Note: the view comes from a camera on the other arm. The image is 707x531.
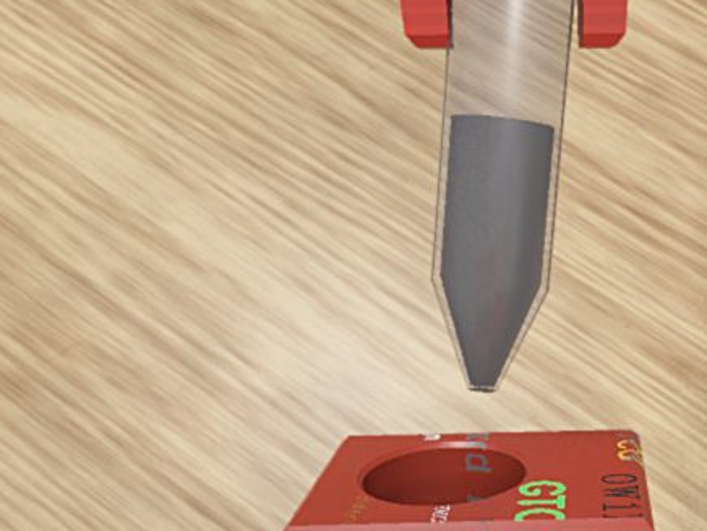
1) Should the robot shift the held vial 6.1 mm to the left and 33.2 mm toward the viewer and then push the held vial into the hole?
No. Tilt the held vial's back end 7.6° to the left and 7.6° toward the viewer, pivoting on its tip. Then make that move, and slide it straight in.
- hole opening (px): (444, 471)
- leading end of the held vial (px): (482, 390)
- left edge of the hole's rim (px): (362, 477)
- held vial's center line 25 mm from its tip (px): (494, 236)
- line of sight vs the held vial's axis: 80.8°
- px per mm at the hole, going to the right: 7.7
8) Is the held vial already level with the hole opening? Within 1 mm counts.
yes
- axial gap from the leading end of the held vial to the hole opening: 0.6 mm
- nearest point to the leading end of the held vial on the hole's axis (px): (444, 466)
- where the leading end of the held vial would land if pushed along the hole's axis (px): (482, 393)
